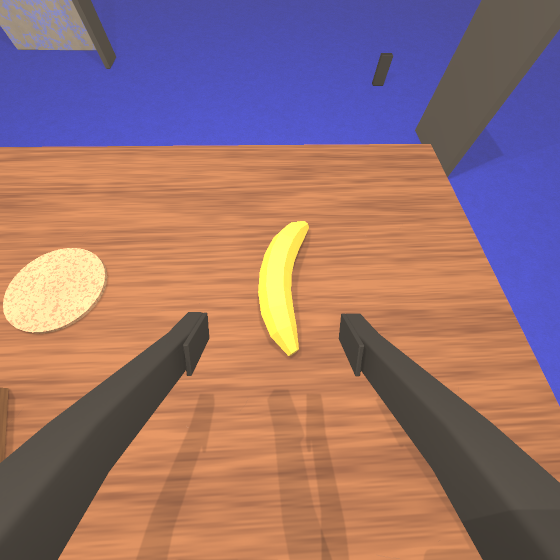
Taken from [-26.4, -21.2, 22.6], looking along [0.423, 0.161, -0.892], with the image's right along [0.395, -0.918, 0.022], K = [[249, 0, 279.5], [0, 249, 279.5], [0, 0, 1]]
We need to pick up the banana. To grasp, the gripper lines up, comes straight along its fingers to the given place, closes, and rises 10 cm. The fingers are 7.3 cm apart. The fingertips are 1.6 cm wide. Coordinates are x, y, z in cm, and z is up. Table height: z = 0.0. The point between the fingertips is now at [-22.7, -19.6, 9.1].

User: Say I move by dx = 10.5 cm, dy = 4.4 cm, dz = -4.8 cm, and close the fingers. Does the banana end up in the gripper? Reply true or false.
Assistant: false

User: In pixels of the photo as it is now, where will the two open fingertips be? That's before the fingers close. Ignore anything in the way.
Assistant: [237, 221] and [315, 222]
